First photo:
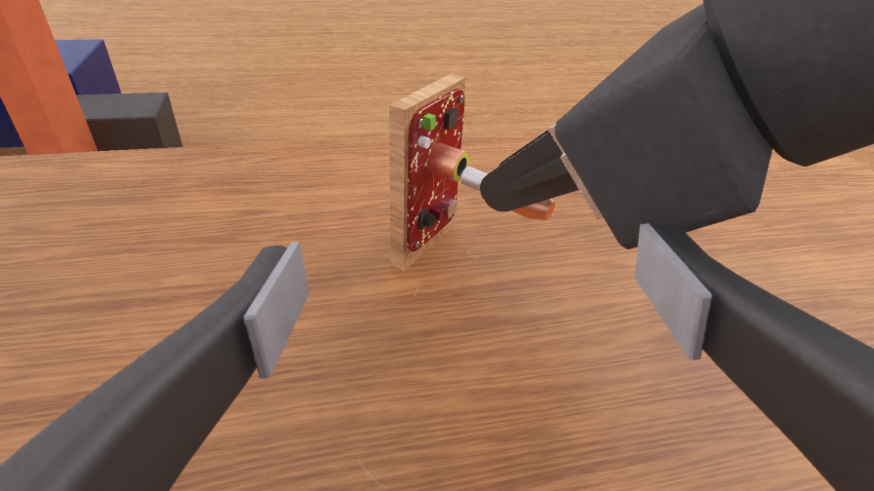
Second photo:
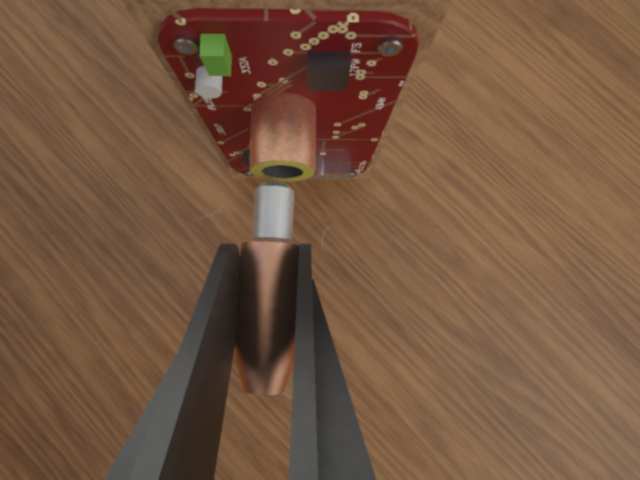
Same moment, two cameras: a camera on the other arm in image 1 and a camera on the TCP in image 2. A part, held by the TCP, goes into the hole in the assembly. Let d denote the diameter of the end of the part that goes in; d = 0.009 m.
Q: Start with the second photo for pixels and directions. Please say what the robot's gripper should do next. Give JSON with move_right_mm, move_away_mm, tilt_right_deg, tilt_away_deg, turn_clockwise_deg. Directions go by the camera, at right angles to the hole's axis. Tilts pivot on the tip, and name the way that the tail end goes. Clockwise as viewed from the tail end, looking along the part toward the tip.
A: {"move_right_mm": 1.6, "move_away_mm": -2.5, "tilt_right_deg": 2, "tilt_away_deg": -2, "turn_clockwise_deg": 0}
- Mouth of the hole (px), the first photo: [461, 166]
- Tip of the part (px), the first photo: [463, 174]
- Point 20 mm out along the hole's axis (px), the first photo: [498, 180]
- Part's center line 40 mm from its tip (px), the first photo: [538, 205]
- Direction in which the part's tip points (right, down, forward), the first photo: [-0.82, -0.40, 0.41]
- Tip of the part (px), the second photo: [275, 185]
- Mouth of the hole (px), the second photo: [282, 171]
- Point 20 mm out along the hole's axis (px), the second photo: [280, 260]
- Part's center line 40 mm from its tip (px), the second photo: [265, 362]
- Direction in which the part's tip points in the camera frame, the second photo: [0.04, -0.99, 0.11]
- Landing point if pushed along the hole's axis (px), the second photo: [275, 175]
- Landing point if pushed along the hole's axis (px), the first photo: [459, 172]
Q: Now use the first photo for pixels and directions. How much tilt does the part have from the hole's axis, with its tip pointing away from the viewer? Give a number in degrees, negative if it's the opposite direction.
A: 1
